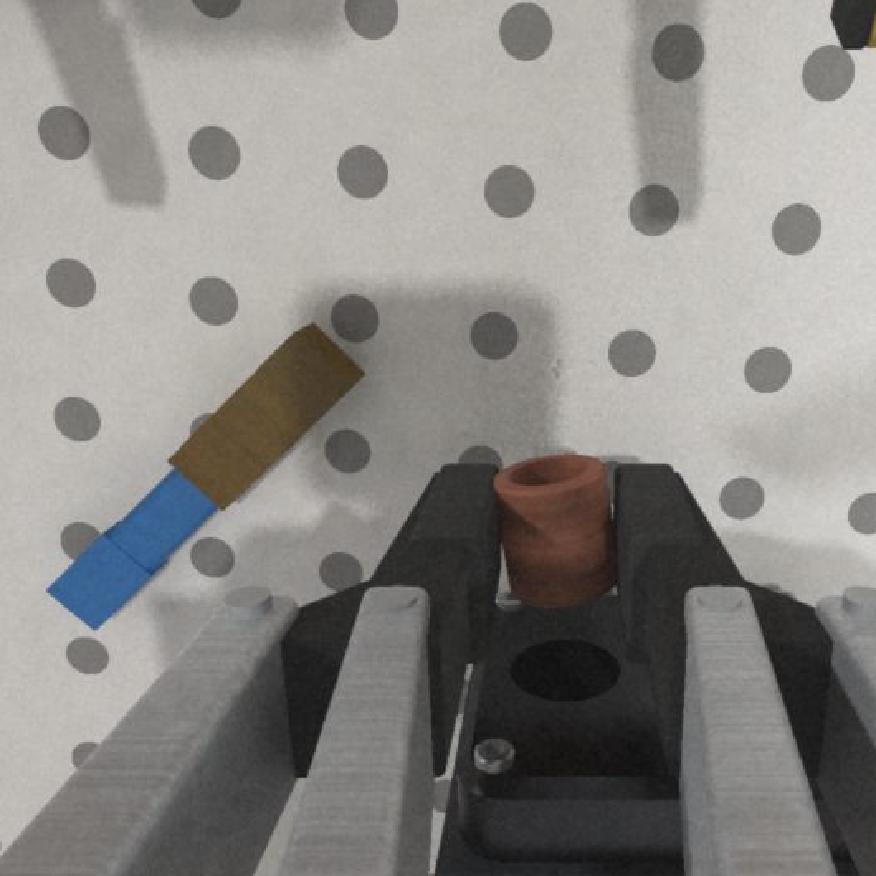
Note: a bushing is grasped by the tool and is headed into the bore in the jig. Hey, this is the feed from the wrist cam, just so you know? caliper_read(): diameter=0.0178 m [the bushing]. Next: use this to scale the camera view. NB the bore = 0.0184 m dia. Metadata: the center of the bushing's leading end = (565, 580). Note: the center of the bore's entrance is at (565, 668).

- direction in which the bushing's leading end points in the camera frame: [0.14, 0.95, 0.27]
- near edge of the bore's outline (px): (565, 701)
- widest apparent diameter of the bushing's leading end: 110 px
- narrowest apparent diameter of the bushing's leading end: 49 px
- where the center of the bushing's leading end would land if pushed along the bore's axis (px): (564, 668)
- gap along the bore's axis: 16 mm
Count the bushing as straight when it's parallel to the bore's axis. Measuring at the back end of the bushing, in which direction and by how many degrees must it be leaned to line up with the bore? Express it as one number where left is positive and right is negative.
-8°
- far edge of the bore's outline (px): (565, 639)
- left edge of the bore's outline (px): (510, 668)
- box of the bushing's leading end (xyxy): [510, 556, 620, 607]
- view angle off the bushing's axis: 64°
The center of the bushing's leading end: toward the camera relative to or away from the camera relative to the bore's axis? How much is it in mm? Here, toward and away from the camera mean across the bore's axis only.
0 mm
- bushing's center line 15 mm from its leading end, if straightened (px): (565, 492)
